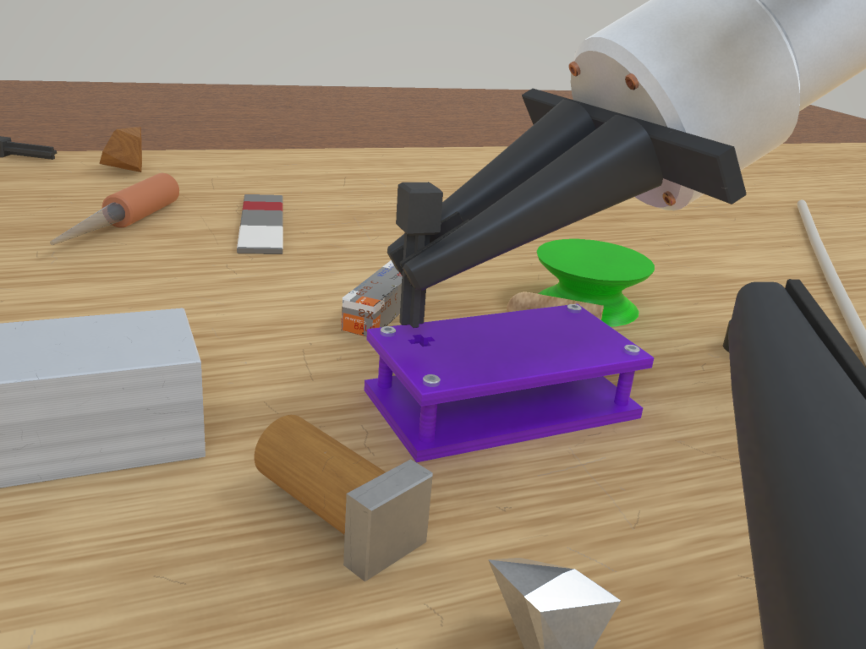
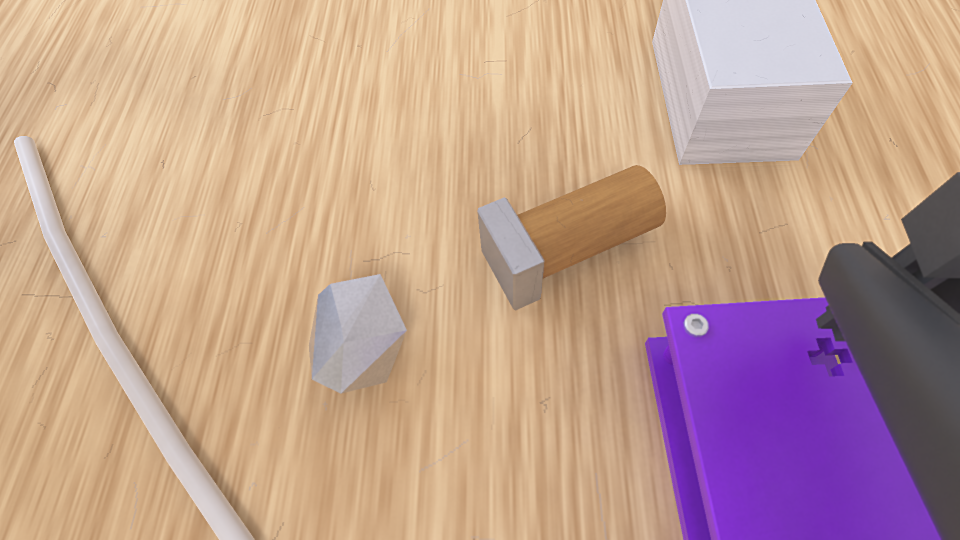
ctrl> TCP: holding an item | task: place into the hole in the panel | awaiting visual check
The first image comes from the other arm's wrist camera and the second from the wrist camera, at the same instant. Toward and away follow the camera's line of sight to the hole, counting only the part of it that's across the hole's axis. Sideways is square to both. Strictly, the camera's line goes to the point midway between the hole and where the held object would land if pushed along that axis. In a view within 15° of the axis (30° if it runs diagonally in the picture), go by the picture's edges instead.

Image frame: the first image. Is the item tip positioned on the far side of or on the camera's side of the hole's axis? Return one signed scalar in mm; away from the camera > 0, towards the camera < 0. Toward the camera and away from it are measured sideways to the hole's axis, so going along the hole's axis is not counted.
-3
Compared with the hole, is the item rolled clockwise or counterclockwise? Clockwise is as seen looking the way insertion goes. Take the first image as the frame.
Clockwise
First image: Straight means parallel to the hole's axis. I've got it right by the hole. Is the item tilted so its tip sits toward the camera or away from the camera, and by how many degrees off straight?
Tip toward the camera, 2.4°
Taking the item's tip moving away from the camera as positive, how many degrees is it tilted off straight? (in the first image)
-2.4°
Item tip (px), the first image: [411, 323]
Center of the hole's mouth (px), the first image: [421, 340]
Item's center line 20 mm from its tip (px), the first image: [415, 266]
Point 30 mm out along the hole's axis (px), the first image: [428, 257]
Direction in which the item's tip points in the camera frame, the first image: [-0.07, 0.92, 0.38]
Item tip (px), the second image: [834, 324]
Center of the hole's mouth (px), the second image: [829, 356]
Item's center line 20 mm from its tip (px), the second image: [895, 283]
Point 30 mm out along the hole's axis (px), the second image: [916, 298]
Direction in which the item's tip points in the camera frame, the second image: [0.01, 0.47, 0.88]
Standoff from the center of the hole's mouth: 7 mm
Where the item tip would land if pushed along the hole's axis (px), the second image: [818, 337]
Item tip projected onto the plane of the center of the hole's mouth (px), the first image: [410, 343]
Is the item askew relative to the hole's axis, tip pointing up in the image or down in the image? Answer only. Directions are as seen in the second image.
Up
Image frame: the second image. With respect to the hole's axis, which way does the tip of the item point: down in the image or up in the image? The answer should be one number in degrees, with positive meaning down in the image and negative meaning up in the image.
-1.6
